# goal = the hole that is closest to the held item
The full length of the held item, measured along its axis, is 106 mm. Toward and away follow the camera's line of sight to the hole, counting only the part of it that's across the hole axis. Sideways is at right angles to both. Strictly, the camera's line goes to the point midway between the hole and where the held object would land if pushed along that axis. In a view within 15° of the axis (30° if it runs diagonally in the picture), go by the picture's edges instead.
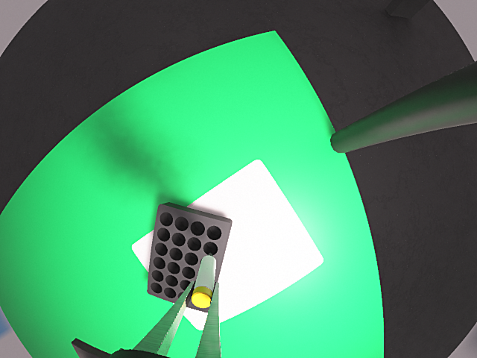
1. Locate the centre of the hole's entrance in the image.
(210, 248)
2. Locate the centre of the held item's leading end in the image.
(210, 253)
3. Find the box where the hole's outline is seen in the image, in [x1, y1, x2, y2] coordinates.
[203, 241, 217, 255]
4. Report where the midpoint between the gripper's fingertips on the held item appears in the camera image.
(205, 284)
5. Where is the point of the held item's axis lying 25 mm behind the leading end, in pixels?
(209, 261)
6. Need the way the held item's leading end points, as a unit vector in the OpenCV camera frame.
[-0.07, -0.06, 1.00]
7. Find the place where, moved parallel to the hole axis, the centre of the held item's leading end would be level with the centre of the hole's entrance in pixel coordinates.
(214, 244)
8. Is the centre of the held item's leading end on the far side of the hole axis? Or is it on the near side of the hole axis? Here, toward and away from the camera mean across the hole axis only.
Near side
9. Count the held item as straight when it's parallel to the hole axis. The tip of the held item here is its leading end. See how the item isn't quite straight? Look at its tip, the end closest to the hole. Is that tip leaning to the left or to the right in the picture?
Left
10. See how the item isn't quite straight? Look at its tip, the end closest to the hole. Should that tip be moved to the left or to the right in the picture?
Right
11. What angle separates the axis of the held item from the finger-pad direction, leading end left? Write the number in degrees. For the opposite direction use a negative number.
4
